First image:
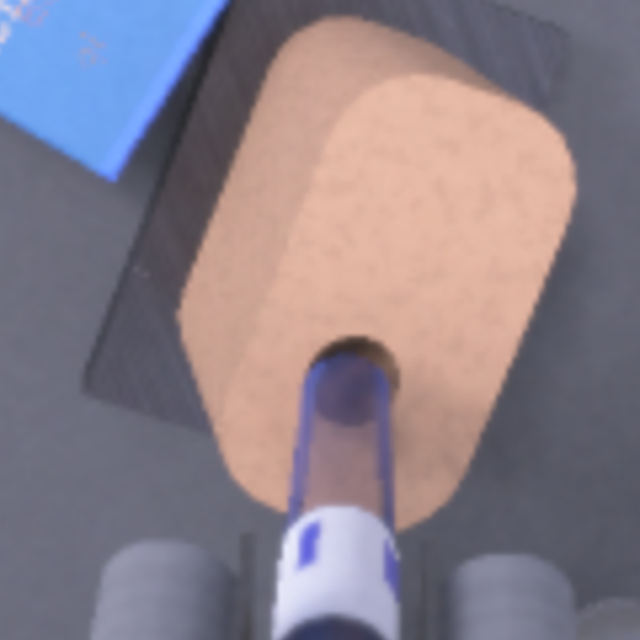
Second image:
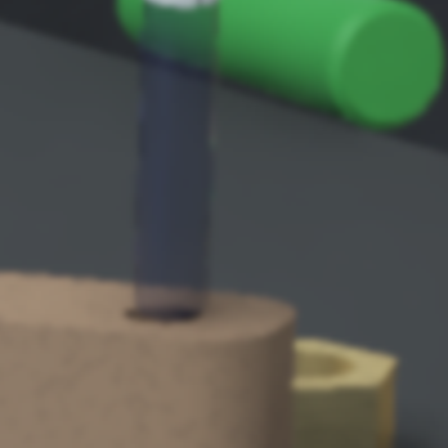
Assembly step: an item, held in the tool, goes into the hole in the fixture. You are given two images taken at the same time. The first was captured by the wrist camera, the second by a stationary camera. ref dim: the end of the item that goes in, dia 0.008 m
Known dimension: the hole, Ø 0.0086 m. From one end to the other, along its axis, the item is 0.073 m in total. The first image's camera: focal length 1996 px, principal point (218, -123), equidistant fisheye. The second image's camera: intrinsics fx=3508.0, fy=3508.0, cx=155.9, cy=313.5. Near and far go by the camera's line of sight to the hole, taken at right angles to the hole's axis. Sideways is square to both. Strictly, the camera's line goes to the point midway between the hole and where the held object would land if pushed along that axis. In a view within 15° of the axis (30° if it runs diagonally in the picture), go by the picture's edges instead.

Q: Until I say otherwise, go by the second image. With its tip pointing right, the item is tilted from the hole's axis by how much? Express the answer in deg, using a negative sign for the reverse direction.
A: -1
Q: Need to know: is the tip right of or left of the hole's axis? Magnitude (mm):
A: 0.9 mm right
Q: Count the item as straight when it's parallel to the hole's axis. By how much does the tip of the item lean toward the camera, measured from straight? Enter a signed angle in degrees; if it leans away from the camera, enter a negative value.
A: -11°
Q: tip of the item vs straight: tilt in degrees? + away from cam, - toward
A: +11°
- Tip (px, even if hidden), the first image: (346, 394)
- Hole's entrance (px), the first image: (352, 381)
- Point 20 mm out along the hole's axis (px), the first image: (399, 460)
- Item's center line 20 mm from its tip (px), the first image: (342, 475)
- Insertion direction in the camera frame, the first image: [-0.12, -0.07, 0.99]
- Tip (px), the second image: (170, 308)
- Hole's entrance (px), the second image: (161, 314)
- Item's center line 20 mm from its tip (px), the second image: (176, 137)
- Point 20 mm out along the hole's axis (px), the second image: (166, 134)
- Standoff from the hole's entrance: 0.9 mm
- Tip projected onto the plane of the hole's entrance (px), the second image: (170, 316)
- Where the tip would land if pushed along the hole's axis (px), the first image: (344, 391)
